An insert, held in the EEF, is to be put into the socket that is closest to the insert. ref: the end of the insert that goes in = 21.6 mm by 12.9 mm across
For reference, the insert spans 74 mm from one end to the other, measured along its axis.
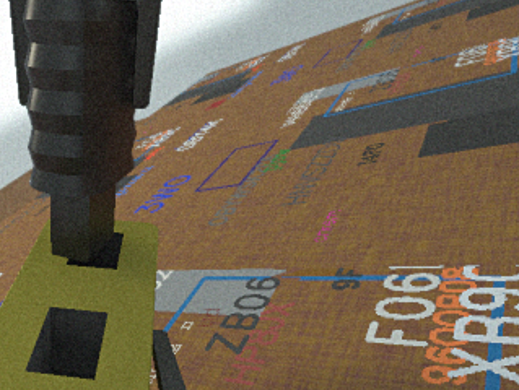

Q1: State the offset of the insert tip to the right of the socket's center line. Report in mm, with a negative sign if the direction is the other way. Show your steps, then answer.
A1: Leading end at (83, 245), socket at (96, 248)
Gap along the axis ≈ 0.6 mm
Pushed straight in, it lands at (83, 247)
Its miss has a component of 13.0 px to the left
Scale that way ≈ 3.02 px/mm
Offset = 13.0 / 3.02 = 4.3 mm
Answer: -4.3
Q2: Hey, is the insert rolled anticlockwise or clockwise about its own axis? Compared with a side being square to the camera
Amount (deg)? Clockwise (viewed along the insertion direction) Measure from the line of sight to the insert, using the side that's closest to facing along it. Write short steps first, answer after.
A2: Across its leading end, its midline runs from (67, 242) to (100, 249)
Square to the camera, that would run from (65, 245) to (102, 245)
So it's rolled about 24° clockwise
Answer: Clockwise, 24°
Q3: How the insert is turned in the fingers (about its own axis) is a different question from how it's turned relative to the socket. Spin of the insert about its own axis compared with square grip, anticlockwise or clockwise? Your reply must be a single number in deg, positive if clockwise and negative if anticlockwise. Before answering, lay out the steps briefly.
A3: Across its leading end, its midline runs from (67, 242) to (100, 249)
Square in the fingers, that would run from (65, 245) to (102, 245)
So it's rolled about 24° clockwise
Answer: 24
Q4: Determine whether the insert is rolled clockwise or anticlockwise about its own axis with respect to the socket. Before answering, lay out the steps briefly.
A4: Across its leading end, its midline runs from (67, 242) to (100, 249)
Matched to the socket, that would run from (65, 244) to (102, 247)
So it's rolled about 15° clockwise
Answer: Clockwise
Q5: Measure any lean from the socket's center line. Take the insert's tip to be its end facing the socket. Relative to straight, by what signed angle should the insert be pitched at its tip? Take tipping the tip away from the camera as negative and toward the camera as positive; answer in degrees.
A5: -3°
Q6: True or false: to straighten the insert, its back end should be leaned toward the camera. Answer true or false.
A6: true
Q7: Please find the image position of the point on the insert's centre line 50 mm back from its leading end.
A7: (86, 89)
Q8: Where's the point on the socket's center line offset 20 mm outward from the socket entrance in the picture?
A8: (97, 192)
